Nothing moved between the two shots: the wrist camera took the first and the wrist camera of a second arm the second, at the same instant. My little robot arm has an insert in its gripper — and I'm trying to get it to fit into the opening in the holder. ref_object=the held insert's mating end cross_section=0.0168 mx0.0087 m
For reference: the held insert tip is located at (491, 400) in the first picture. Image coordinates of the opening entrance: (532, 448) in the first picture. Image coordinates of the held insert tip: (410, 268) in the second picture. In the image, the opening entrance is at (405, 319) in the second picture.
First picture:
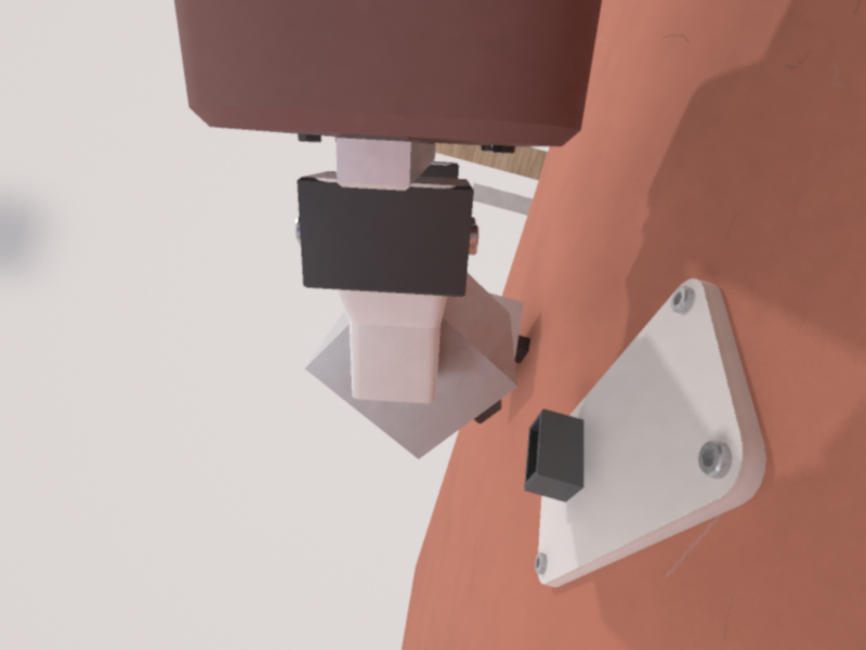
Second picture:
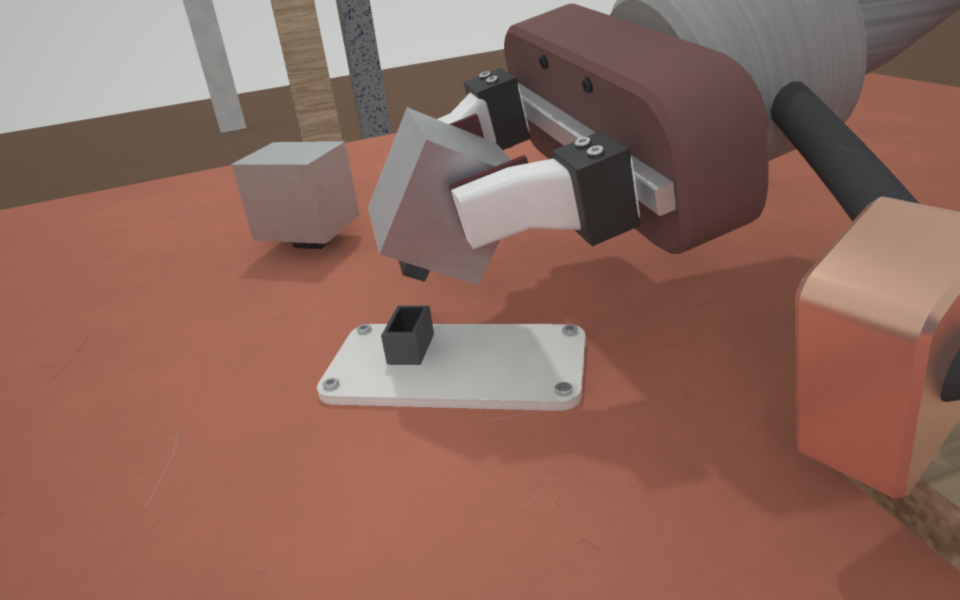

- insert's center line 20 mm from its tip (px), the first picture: (444, 359)
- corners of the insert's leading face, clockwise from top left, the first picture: (481, 392), (500, 378), (501, 408), (480, 424)
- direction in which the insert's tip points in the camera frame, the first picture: [0.72, 0.65, 0.24]
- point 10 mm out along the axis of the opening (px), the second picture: (401, 294)
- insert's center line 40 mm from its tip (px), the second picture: (453, 168)
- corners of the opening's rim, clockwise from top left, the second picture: (400, 307), (423, 307), (411, 332), (386, 331)
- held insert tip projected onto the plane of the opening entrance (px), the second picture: (416, 303)
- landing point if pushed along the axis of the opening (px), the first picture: (536, 413)

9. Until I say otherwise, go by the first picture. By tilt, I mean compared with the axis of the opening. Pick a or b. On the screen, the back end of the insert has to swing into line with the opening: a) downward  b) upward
a

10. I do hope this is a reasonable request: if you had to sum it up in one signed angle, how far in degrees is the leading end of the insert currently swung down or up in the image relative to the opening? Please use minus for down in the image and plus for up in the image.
-22.9°

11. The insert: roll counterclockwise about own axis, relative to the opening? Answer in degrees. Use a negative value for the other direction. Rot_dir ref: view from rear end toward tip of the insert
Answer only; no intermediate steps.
23.5

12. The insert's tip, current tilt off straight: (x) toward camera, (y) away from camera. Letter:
y

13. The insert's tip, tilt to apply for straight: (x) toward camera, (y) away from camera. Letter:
x

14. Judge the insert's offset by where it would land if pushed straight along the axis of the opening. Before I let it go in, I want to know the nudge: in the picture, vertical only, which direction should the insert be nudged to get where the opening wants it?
Down

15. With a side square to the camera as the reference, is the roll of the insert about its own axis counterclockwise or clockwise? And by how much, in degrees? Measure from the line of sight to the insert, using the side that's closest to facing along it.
clockwise, 26.1°

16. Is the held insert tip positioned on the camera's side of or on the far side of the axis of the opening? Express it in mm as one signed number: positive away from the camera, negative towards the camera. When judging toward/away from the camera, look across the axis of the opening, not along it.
5

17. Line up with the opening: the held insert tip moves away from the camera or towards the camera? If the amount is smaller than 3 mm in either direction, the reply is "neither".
towards

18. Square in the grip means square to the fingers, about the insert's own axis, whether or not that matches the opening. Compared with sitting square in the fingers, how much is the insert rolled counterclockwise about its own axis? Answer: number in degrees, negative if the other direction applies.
-6.5

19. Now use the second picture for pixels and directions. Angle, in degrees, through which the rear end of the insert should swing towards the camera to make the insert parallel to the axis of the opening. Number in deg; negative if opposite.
0.3
